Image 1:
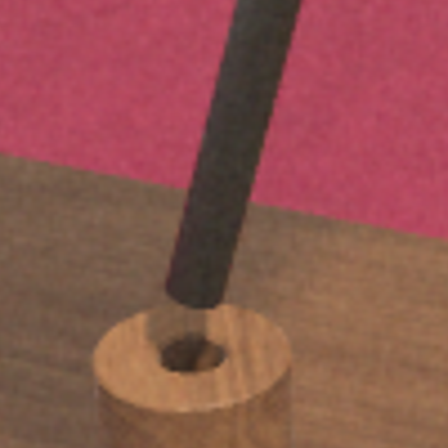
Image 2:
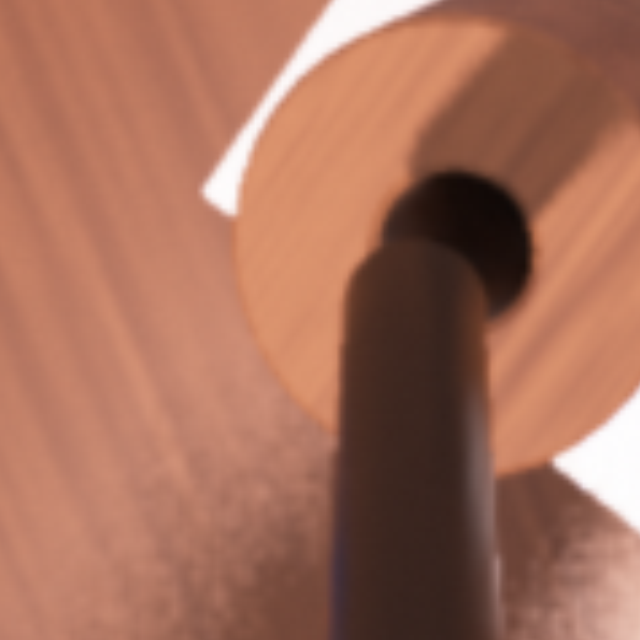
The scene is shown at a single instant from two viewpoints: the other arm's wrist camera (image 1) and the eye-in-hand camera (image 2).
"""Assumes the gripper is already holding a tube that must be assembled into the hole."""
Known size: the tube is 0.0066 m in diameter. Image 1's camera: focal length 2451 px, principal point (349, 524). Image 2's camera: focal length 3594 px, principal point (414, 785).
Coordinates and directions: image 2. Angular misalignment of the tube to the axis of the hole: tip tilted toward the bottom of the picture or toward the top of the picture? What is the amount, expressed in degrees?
9° up
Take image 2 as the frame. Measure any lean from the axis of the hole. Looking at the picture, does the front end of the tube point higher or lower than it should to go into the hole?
higher
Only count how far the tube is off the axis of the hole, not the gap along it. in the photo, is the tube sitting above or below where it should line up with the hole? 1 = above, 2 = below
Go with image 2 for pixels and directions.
2
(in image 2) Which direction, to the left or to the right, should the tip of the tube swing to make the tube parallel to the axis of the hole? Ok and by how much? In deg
13° right
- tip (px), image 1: (193, 293)
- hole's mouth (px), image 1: (191, 352)
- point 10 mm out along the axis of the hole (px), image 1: (186, 275)
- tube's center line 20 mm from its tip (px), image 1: (235, 131)
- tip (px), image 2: (414, 307)
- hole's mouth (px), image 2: (453, 251)
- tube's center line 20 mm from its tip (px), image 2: (414, 477)
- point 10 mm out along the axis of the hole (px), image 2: (405, 288)
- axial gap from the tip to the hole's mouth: 0.8 cm
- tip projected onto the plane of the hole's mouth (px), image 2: (452, 276)
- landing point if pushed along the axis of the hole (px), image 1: (198, 356)
